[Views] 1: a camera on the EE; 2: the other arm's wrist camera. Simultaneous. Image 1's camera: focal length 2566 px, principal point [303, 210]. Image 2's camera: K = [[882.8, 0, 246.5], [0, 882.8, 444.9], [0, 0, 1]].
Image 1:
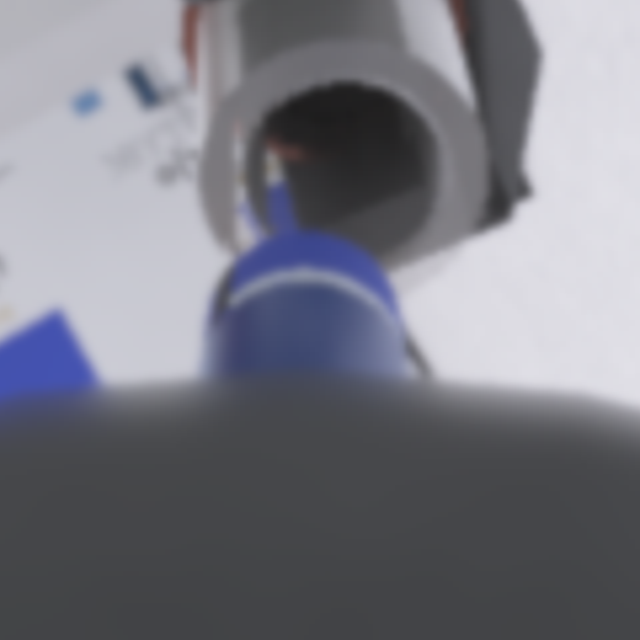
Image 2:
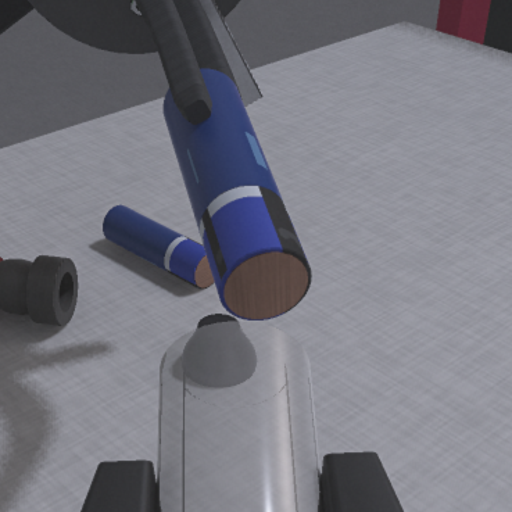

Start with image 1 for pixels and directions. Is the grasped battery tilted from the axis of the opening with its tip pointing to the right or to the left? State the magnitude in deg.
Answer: Right, 1°

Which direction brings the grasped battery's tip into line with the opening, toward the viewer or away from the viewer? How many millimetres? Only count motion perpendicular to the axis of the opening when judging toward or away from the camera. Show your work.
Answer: Image 1: tip at [303, 326], opening at [343, 177]
Image 2: tip at [266, 287], opening at [235, 372]
Let g be the gap along the axis, d the offset away from image 1's camera, and s the offset to the right in image 1
s ≈ -4.1 mm
In image 1 it looks 10.4 mm out along the axis: 0.38 g + 0.92 d + 0.03 s = 10.4
In image 2 it looks 12.5 mm out along the axis: 0.77 g + 0.2 d - 0.6 s = 12.5
Solving: g = 11.3 mm, d = 6.8 mm
Answer: Toward, 6.8 mm

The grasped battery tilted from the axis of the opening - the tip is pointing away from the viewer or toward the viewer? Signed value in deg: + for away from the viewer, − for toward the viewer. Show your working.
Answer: Tip at [303, 326]
10 mm back along its center line: [303, 362]
If it were straight, that would be at [309, 388]
The difference has a component of 25.2 px toward the viewer
At about 12.96 px/mm, that's 25.2 / 12.96 = 1.9 mm
Its tail end leans asin(1.9 / 10) = 11° that way, so its tip points away from the viewer
Answer: 11
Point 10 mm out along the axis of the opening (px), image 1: [350, 229]
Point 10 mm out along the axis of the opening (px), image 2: [233, 322]
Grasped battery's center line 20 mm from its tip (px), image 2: [237, 205]
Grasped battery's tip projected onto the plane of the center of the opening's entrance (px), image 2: [270, 344]
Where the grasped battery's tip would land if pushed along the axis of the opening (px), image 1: [298, 263]

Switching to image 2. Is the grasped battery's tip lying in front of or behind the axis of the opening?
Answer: In front

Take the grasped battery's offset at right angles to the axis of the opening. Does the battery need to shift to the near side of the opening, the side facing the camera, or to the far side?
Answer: far

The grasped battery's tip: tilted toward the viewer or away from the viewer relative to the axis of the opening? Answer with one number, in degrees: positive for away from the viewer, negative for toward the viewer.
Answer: -2
